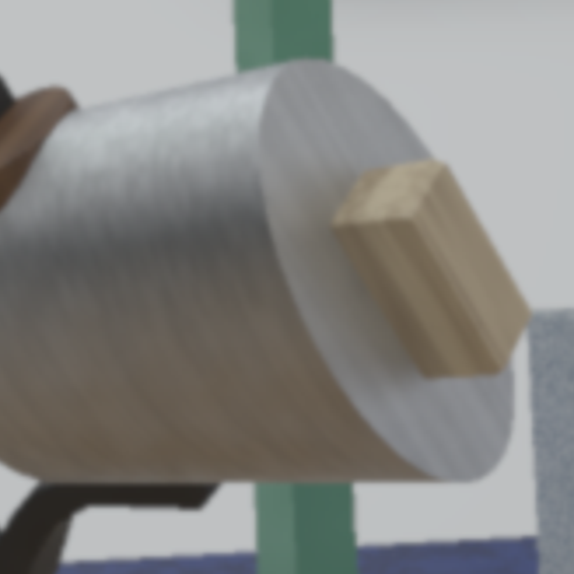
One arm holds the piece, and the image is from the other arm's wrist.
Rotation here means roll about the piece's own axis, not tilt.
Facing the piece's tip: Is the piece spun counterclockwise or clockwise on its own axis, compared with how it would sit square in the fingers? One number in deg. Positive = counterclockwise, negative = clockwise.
4
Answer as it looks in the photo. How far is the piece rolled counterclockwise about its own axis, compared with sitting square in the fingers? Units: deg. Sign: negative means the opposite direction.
4
